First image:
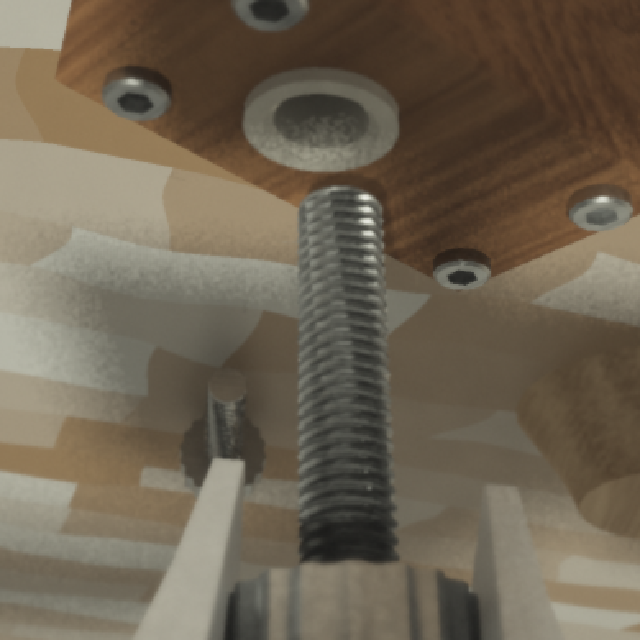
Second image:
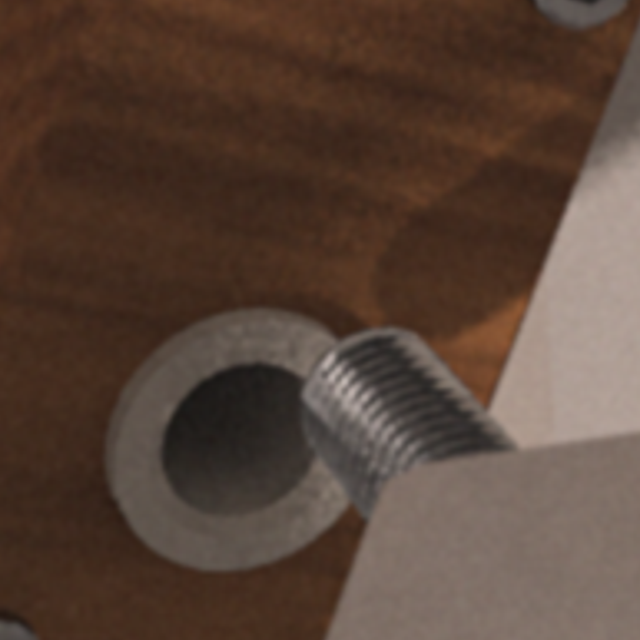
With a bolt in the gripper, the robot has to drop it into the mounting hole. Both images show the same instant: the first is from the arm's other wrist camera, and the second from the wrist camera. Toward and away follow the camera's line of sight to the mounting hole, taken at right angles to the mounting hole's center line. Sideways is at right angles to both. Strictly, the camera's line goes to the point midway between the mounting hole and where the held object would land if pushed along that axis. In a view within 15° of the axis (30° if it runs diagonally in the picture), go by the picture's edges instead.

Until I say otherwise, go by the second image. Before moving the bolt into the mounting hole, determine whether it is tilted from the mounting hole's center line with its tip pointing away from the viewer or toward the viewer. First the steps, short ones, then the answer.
Tip at (371, 396)
10 mm back along its center line: (438, 480)
If it were straight, that would be at (448, 484)
The difference has a component of 10.2 px toward the viewer
At about 17.04 px/mm, that's 10.2 / 17.04 = 0.6 mm
Its back end leans asin(0.6 / 10) = 3° that way, so its tip points away from the viewer
=> Away
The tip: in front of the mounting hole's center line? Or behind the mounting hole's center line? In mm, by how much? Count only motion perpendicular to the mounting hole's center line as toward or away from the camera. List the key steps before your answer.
The second image: tip at (371, 396), mounting hole at (248, 447)
The first image: tip at (339, 207), mounting hole at (320, 128)
Let g be the gap along the axis, d the offset away from the second image's camera, and s the offset to the right in the second image
s ≈ 6.5 mm
In the second image it looks 1.7 mm out along the axis: 0.54 g + 0.84 d - 0.04 s = 1.7
In the first image it looks 7.3 mm out along the axis: 0.82 g + 0.13 d + 0.56 s = 7.3
Solving: g = 4.6 mm, d = -0.6 mm
=> 0.6 mm in front
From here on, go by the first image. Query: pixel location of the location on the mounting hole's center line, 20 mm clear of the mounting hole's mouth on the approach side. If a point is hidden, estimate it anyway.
(310, 327)
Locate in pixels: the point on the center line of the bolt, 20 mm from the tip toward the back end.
(344, 407)
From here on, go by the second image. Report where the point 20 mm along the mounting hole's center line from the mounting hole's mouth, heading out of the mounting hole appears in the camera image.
(392, 639)
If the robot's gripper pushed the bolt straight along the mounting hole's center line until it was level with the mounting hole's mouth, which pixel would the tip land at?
(339, 360)
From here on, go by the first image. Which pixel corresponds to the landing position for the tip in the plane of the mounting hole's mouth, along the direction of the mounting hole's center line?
(341, 166)
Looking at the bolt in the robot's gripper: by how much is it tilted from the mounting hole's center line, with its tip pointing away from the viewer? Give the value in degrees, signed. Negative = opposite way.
2
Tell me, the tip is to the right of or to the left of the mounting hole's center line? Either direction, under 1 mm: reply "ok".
Right
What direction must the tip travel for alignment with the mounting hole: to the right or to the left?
Left
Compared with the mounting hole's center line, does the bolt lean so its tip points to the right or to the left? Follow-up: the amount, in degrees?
3° left
